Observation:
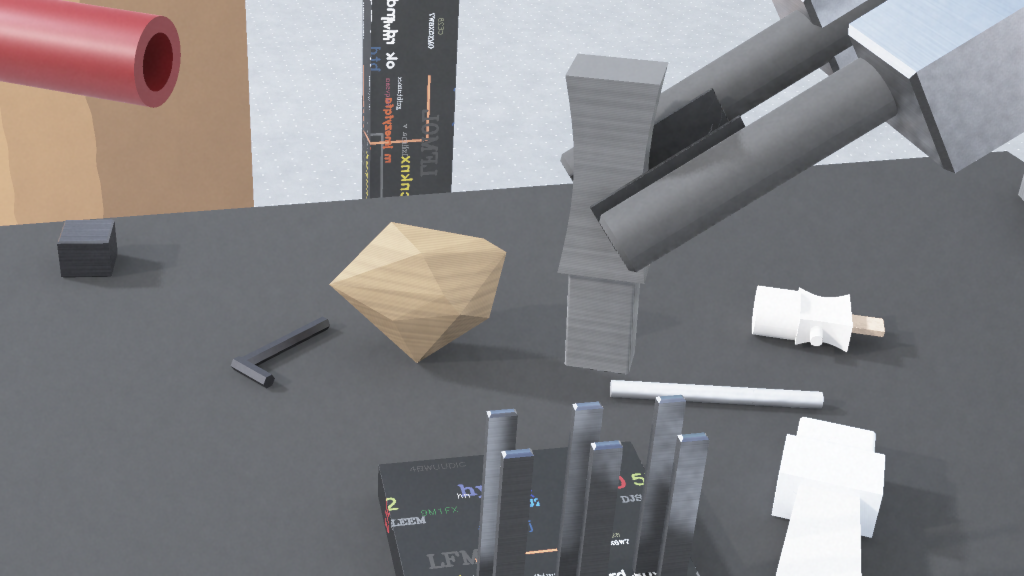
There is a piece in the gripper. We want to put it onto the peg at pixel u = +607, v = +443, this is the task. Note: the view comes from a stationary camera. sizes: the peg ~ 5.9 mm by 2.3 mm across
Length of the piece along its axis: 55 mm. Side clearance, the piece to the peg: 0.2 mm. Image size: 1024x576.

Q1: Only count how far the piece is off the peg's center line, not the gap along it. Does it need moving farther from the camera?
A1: Yes.

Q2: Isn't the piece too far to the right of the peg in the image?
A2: No

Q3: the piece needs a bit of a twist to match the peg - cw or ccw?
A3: ccw

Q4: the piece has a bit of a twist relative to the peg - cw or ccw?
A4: cw

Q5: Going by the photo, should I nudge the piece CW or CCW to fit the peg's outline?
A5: Nudge it 26.4° CCW.

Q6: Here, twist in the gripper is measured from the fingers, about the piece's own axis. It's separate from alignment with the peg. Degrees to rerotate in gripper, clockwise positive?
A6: -26.4°

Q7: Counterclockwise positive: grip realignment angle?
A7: +26.4°

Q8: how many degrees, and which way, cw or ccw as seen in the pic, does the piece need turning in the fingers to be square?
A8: 26.4° ccw

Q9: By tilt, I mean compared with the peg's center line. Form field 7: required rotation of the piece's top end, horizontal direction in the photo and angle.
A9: Right, 2.4°

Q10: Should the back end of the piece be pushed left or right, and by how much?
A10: Right, 2.4°

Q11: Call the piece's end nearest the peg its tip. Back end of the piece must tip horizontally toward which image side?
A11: Right
